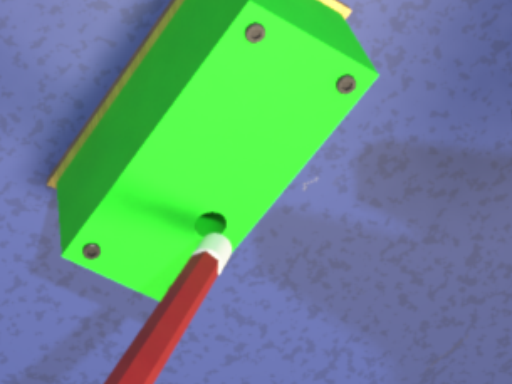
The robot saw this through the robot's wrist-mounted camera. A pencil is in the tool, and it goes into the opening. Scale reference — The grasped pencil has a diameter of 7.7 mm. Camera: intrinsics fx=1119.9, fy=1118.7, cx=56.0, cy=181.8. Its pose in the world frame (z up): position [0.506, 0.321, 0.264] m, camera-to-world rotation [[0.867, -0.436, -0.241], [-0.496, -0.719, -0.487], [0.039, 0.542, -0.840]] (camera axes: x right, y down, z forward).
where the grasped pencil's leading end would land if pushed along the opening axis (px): [210, 225]

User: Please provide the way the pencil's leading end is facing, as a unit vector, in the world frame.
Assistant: [0.20, -0.40, -0.89]
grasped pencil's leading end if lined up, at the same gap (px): [216, 246]
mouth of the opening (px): [210, 225]
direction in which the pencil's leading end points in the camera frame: [0.34, -0.28, 0.90]

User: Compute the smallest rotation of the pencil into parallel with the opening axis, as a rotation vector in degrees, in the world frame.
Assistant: [24, 12, 0]

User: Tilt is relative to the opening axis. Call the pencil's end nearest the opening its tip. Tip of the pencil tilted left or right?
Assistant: Right

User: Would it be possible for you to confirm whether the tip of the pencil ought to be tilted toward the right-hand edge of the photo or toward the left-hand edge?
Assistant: It ought to be tilted toward the left-hand edge.

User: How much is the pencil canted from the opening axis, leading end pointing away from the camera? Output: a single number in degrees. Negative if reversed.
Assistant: 21

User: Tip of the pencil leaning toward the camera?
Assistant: No
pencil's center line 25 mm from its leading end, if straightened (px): [234, 312]
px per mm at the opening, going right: 4.0
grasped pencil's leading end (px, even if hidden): [216, 246]
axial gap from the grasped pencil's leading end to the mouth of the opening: 9.1 mm
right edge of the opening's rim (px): [226, 220]
